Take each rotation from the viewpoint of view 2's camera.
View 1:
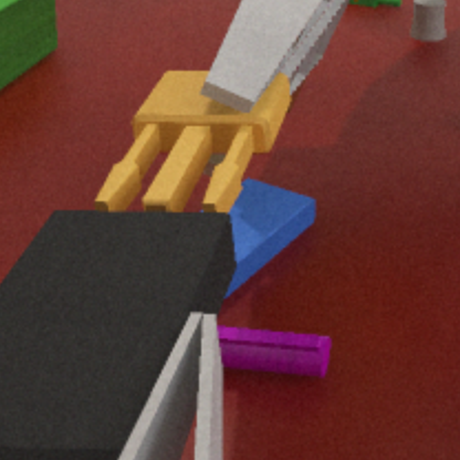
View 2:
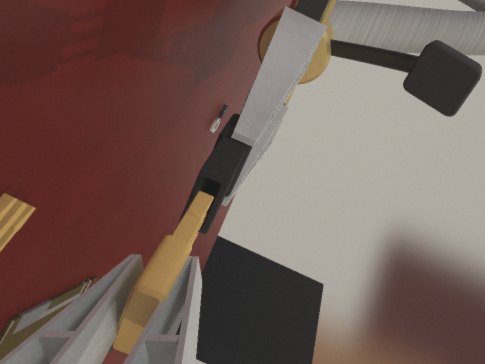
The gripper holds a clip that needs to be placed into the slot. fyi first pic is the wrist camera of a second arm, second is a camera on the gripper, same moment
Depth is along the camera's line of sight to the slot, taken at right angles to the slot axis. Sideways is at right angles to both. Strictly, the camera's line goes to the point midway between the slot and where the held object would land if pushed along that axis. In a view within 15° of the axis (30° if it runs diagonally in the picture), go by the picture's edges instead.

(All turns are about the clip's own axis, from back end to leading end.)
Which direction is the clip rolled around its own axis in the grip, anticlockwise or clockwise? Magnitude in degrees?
Clockwise, 26°

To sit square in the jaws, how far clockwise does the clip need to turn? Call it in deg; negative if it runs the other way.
-26
